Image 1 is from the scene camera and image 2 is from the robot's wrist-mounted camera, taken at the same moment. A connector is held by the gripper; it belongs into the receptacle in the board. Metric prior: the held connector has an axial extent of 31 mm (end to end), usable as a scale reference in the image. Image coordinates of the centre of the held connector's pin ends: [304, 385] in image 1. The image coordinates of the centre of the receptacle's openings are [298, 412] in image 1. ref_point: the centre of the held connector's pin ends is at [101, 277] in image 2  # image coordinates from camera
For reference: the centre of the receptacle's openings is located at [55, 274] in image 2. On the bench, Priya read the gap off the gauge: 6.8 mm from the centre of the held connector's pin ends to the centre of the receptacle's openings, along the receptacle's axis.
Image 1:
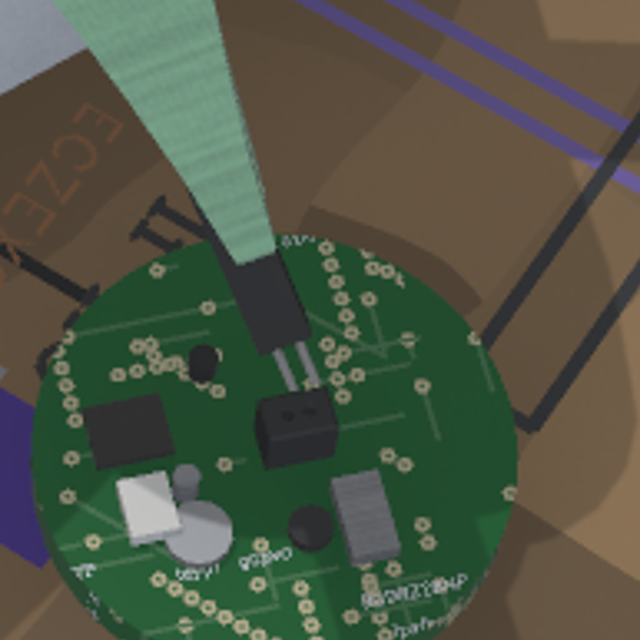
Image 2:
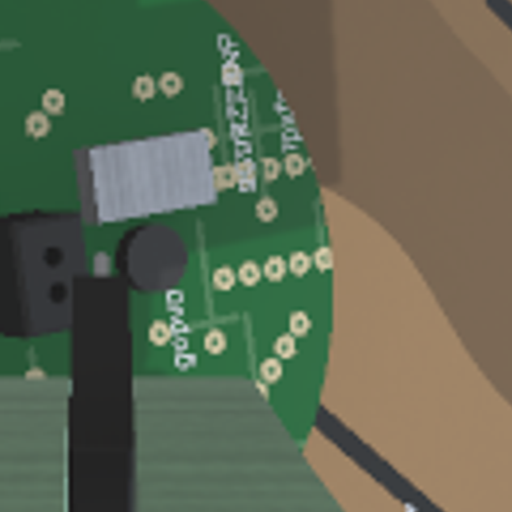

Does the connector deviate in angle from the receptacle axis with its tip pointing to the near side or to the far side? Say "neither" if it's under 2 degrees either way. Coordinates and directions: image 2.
far side
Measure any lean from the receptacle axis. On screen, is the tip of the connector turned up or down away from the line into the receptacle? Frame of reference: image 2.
up
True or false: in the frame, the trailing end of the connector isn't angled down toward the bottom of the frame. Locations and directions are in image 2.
False
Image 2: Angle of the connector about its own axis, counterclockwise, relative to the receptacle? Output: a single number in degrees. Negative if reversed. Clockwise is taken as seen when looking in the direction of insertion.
-3.9
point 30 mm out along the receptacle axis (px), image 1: [322, 285]
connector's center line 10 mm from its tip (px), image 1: [275, 317]
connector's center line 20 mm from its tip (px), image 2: [101, 410]
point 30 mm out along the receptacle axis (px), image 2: [289, 292]
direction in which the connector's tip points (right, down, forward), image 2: [0.00, -0.32, 0.95]
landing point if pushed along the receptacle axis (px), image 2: [55, 274]
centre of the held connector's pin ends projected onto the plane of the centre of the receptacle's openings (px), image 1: [299, 412]
